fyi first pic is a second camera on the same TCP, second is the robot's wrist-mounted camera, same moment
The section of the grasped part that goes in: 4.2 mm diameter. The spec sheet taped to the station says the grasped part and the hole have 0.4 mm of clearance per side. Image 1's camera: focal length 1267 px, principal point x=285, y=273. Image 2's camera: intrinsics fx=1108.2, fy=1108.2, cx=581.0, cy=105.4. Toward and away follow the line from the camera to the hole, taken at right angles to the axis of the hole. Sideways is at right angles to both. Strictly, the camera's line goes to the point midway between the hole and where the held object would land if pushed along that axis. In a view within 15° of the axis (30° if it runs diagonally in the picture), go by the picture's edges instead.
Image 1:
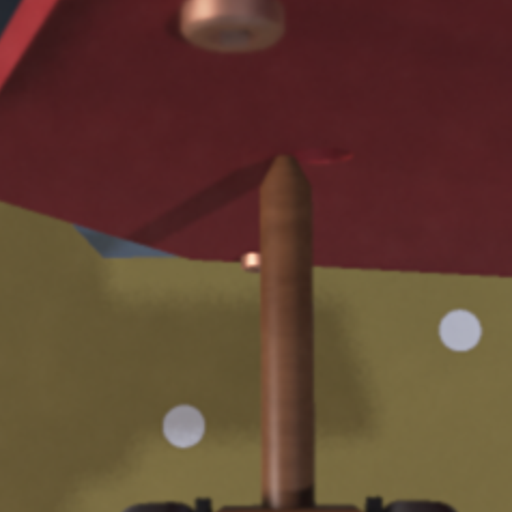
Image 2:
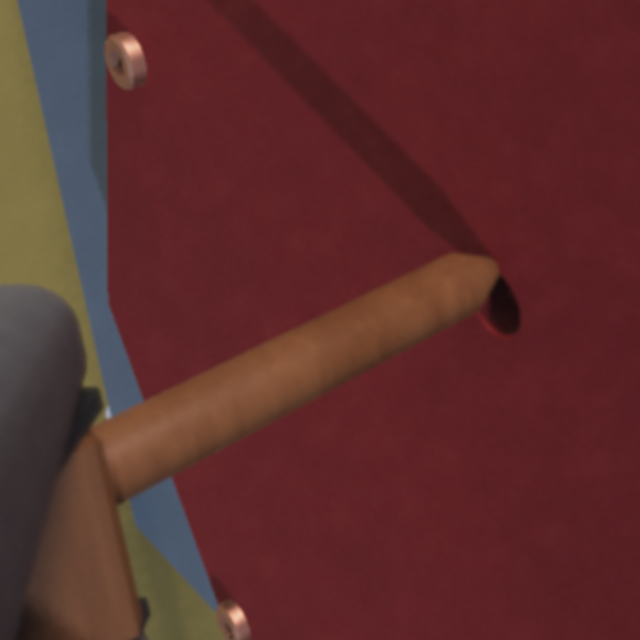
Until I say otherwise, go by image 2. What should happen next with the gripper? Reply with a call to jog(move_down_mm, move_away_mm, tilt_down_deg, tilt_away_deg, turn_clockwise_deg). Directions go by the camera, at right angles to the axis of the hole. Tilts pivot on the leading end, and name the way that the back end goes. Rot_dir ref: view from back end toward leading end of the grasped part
jog(2.2, 1.8, 0, 0, 0)
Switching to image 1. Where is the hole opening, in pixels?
x=320, y=155
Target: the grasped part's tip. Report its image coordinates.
x=285, y=157
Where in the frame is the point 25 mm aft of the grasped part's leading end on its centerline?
x=288, y=467
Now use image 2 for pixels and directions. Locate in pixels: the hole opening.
x=494, y=302
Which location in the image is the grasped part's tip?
x=491, y=268
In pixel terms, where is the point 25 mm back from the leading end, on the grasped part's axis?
x=134, y=450
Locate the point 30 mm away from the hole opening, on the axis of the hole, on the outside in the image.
x=50, y=542
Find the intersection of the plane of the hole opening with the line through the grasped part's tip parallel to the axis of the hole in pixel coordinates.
x=492, y=267
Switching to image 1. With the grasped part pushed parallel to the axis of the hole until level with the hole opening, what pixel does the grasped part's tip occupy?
x=285, y=155
